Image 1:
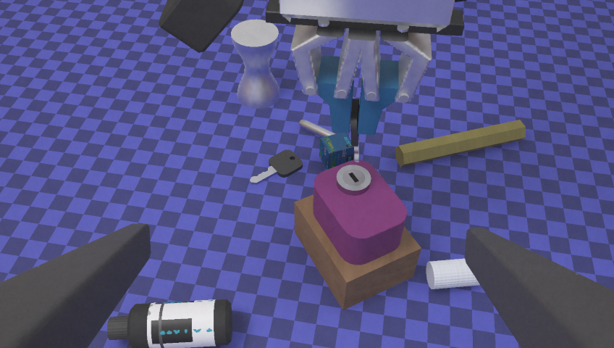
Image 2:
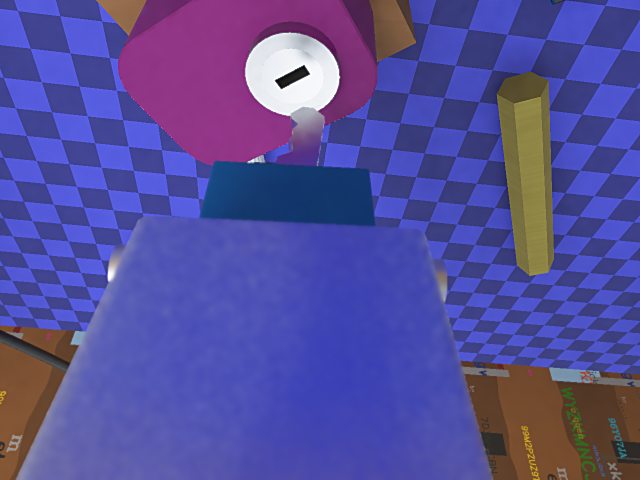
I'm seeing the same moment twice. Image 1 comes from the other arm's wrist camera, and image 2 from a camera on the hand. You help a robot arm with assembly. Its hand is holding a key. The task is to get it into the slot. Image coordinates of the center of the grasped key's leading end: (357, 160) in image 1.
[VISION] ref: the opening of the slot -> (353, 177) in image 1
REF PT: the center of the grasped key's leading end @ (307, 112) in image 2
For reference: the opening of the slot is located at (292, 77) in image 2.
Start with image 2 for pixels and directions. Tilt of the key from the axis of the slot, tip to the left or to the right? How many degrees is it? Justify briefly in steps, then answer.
Tip at (307, 112)
10 mm back along its center line: (302, 139)
If it were straight, that would be at (305, 144)
The difference has a component of 4.0 px to the left
At about 5.3 px/mm, that's 4.0 / 5.3 = 0.8 mm
Its tail end leans asin(0.8 / 10) = 5° that way, so its tip points to the right
Answer: 5 degrees right
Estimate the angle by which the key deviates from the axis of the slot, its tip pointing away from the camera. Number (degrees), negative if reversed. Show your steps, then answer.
If it were straight, the key would be seen about 36° from end-on
It's seen about 30° from end-on
Its tail end leans 36 - 30 = 6° nearer to the camera, so its tip points further from the camera
Answer: 6
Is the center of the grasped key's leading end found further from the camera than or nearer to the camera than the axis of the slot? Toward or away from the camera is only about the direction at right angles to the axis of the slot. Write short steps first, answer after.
Image 2: tip at (307, 112), slot at (292, 77)
Image 1: tip at (357, 160), slot at (353, 177)
Let g be the gap along the axis, d the offset away from image 2's camera, and s the offset to the right in image 2
s ≈ 3.8 mm
In image 2 it looks 6.3 mm out along the axis: 0.54 g + 0.84 d - 0.02 s = 6.3
In image 1 it looks 9.9 mm out along the axis: 0.67 g - 0.01 d + 0.75 s = 9.9
Solving: g = 10.5 mm, d = 0.8 mm
Answer: further
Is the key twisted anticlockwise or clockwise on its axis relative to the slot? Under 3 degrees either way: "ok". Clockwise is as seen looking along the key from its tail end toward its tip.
clockwise
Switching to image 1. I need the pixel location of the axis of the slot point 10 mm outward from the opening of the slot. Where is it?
(355, 165)
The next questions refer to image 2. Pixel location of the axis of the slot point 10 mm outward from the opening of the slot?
(289, 105)
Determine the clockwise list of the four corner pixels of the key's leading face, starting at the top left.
(302, 106), (313, 107), (312, 117), (302, 116)
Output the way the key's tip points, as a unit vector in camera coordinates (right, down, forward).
[0.08, -0.69, 0.72]
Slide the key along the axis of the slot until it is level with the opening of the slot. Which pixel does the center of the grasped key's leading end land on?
(309, 82)
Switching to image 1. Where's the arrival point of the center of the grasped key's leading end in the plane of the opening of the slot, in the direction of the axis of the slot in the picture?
(355, 172)
